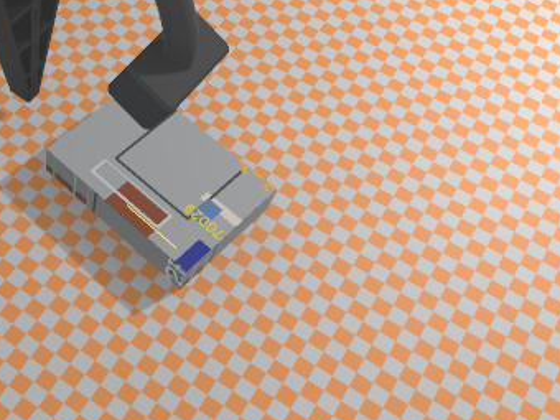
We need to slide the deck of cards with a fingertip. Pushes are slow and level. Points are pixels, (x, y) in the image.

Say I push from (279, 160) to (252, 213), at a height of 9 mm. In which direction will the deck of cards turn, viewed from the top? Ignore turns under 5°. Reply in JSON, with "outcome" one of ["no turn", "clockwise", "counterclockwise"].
{"outcome": "clockwise"}
